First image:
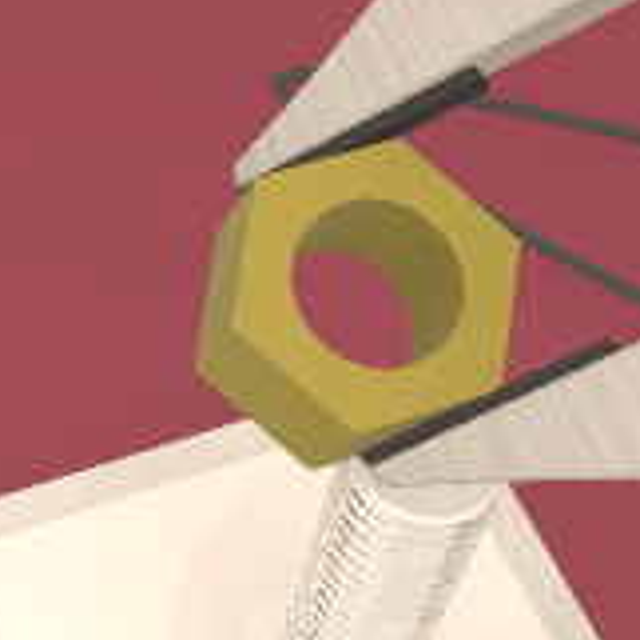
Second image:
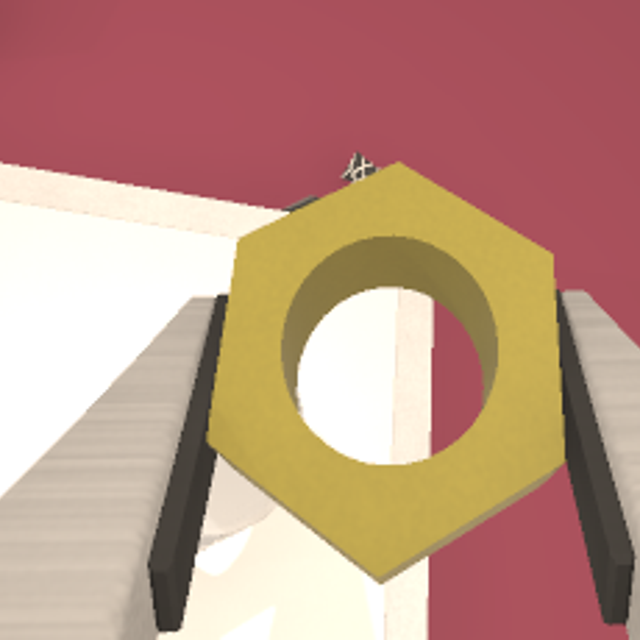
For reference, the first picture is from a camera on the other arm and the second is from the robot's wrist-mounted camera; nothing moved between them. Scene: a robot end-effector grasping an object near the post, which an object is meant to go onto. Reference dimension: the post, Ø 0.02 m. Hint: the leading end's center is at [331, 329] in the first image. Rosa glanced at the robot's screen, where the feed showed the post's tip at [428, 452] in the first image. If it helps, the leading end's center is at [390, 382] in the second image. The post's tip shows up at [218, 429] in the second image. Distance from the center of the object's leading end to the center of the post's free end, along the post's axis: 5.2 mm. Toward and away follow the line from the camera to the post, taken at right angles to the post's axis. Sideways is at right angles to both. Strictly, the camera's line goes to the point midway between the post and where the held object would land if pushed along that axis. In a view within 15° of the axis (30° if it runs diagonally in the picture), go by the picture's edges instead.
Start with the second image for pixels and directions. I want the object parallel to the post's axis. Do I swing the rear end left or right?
right
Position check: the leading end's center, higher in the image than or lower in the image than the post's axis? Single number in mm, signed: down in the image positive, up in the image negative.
-4.7
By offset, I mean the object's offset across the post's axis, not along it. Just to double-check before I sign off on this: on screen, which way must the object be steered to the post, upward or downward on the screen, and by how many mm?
Downward, 4.7 mm
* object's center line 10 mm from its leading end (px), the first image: [357, 302]
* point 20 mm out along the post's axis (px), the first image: [465, 360]
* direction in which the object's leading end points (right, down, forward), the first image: [-0.12, 0.25, 0.96]
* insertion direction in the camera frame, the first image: [0.01, 0.52, 0.86]
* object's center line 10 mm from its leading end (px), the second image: [389, 360]
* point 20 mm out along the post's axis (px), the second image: [253, 388]
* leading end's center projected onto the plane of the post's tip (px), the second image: [376, 392]
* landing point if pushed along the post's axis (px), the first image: [323, 353]
